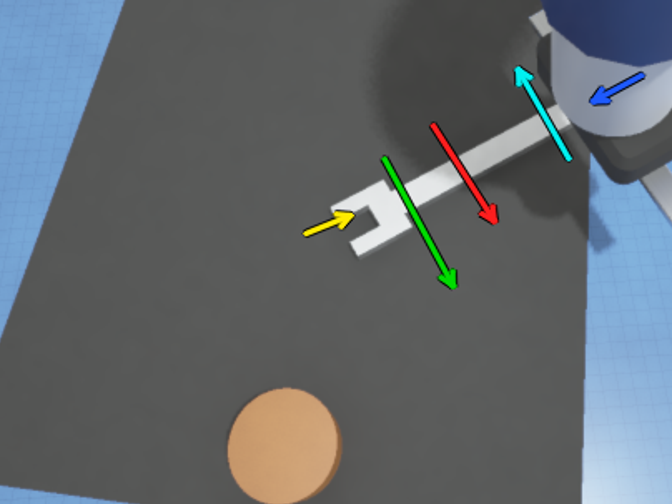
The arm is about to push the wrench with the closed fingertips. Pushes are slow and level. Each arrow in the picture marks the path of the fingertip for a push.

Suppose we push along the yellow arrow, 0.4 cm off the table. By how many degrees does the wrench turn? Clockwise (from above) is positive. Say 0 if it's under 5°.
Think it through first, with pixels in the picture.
The push goes from (305, 233) to (350, 215).
In the picture, it goes mostly right.
The center of mass is at (466, 168).
The push's line passes through the center of mass.
Pushing right, through the center of mass, slides it with almost no turn.
Answer: 0
